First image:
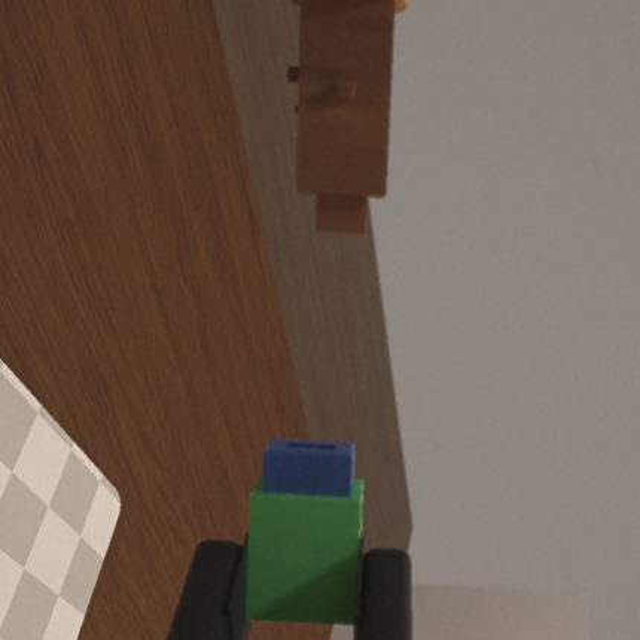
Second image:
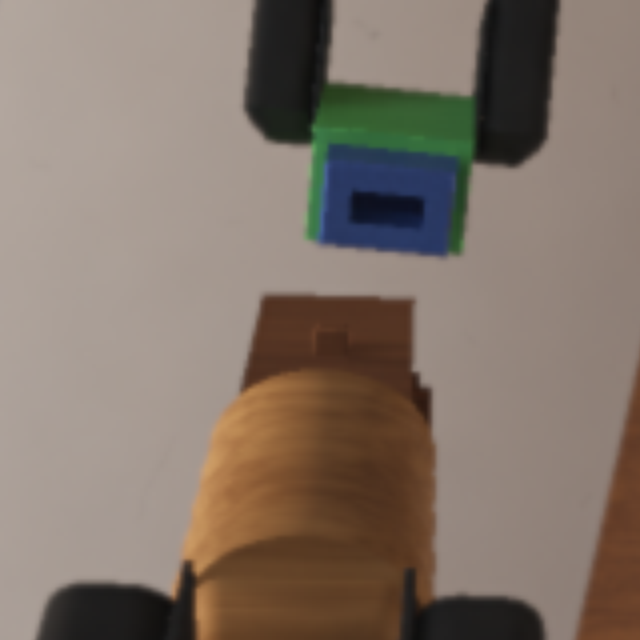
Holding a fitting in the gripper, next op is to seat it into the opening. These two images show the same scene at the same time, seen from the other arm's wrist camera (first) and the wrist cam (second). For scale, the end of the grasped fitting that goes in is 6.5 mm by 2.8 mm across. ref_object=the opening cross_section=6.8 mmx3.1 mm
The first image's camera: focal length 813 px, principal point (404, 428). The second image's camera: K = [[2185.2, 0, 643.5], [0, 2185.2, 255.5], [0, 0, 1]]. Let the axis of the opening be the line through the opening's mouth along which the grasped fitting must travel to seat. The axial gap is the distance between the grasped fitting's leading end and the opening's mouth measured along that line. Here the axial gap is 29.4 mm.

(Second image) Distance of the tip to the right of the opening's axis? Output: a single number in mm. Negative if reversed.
-2.7

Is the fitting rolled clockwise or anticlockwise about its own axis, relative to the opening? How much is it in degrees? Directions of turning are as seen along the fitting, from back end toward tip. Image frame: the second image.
Anticlockwise, 4°

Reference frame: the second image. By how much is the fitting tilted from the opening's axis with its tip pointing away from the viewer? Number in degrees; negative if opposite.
0
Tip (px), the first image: (339, 232)
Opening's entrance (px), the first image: (310, 446)
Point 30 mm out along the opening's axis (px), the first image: (319, 226)
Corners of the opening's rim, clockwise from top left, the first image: (287, 442), (335, 445), (334, 449), (285, 447)
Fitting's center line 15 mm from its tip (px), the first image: (343, 114)
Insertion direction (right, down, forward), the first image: [-0.06, 0.98, 0.19]
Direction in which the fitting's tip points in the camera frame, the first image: [-0.05, 0.98, 0.20]
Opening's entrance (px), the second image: (387, 210)
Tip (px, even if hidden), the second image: (341, 315)
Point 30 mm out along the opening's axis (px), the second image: (374, 320)
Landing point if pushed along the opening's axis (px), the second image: (358, 208)
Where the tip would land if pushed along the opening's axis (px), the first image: (329, 447)
